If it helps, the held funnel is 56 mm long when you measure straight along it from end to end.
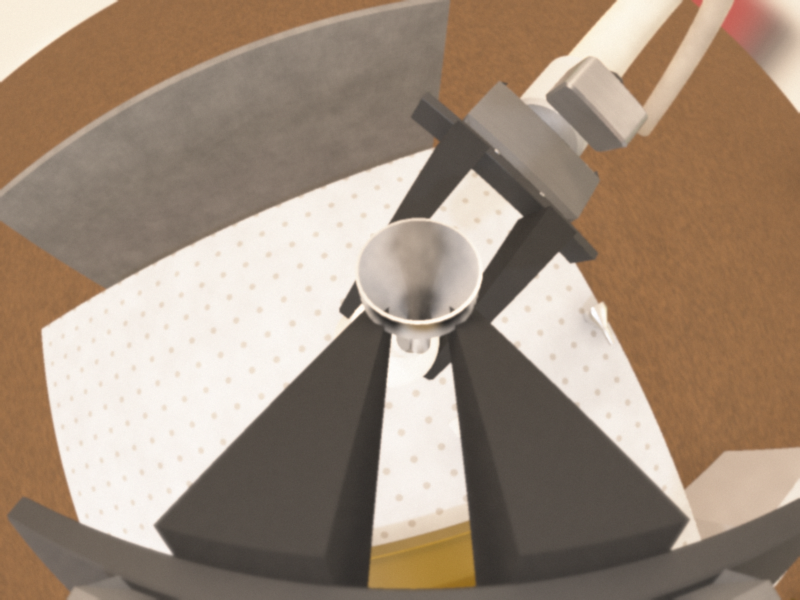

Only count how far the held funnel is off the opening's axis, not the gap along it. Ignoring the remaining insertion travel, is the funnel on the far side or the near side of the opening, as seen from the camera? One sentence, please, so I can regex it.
It is on the far side.

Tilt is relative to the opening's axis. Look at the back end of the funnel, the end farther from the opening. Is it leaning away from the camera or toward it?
Toward it

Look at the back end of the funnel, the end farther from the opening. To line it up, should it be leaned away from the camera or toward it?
Away

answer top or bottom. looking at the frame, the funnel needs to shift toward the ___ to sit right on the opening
top

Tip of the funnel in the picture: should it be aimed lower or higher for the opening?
higher
